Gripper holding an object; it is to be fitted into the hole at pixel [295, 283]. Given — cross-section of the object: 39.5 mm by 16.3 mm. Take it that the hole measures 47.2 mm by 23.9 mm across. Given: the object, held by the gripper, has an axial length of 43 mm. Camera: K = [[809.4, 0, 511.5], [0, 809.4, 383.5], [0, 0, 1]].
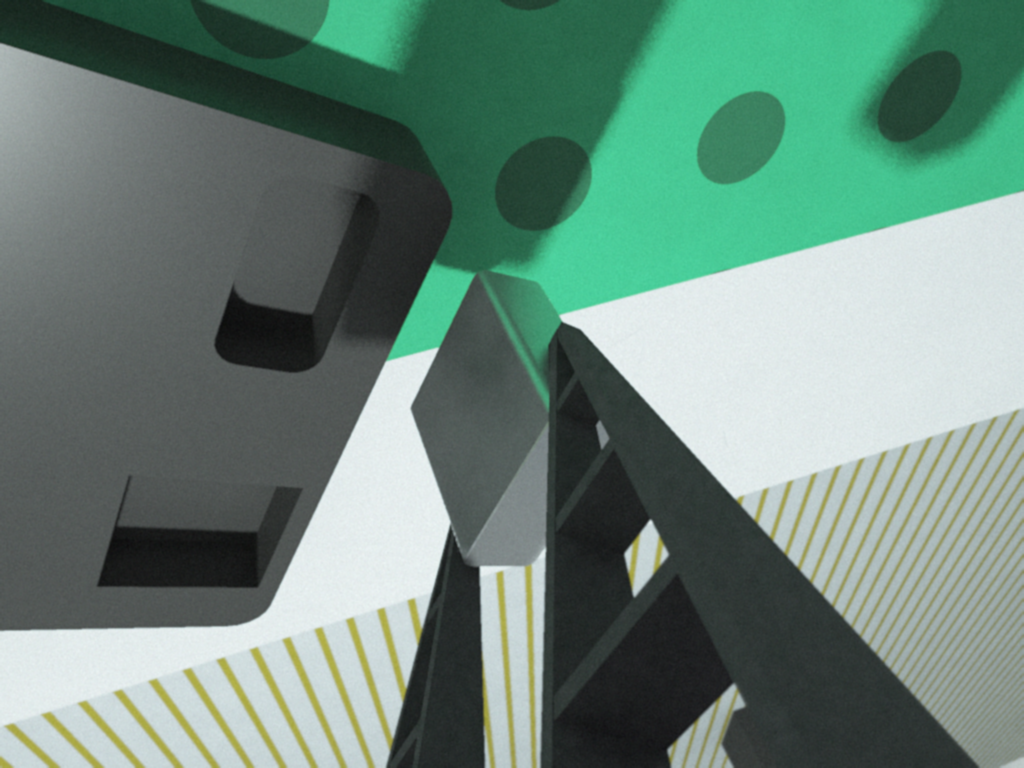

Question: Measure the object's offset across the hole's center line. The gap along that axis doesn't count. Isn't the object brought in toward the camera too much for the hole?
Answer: No
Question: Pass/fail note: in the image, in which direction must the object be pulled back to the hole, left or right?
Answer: Left
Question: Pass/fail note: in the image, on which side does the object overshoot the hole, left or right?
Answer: Right
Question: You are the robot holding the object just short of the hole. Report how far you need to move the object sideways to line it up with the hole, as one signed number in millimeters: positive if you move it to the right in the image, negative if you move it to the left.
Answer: -30.3 mm
